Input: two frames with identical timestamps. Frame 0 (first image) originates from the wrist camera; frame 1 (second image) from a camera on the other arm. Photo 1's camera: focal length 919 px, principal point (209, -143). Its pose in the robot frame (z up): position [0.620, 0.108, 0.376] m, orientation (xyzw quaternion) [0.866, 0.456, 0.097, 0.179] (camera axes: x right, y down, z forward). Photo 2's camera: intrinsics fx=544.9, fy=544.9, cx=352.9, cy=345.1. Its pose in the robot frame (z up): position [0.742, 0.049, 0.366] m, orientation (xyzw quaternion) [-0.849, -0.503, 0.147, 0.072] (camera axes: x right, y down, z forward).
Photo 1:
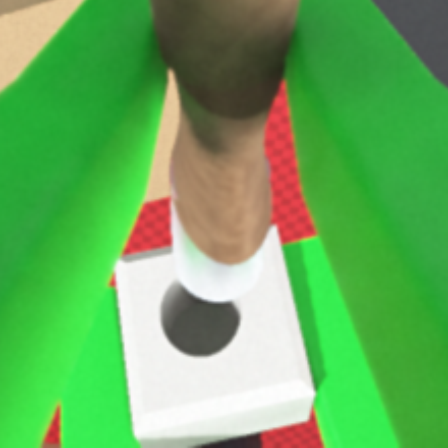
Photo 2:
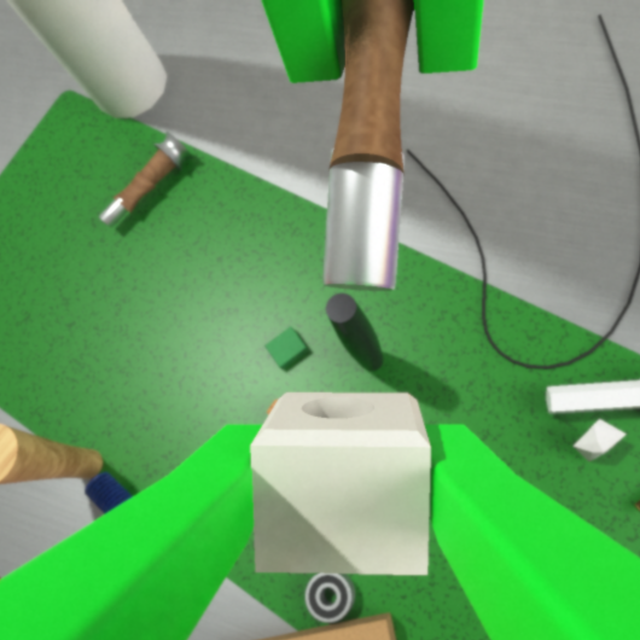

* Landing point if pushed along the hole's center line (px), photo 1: (221, 300)
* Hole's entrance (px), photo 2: (338, 407)
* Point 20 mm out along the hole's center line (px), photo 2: (337, 292)
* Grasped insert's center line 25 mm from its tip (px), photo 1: (220, 158)

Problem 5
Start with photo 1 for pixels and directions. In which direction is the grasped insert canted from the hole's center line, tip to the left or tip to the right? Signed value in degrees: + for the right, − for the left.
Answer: -2

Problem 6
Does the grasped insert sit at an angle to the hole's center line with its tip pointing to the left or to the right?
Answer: Left
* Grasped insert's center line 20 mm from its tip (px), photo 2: (366, 168)
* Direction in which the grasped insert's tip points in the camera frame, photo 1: [0.00, 0.76, 0.64]
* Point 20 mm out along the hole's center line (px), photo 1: (194, 272)

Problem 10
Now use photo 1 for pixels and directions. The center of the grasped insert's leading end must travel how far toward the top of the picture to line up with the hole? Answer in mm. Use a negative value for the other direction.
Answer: -2

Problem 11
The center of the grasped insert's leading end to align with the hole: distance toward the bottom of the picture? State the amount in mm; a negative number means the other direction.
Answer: 2
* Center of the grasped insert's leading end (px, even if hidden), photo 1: (218, 258)

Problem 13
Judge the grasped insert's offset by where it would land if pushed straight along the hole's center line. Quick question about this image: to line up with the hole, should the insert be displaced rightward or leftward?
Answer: It should be displaced leftward.
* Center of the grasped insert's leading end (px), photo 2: (358, 287)
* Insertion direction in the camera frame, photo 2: [0.00, 0.98, 0.18]
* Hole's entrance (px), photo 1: (200, 312)

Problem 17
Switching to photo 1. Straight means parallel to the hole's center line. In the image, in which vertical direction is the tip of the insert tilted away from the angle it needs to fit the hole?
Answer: Down
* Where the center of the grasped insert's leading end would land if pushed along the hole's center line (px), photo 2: (358, 405)
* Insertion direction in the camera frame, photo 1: [0.03, 0.65, 0.76]
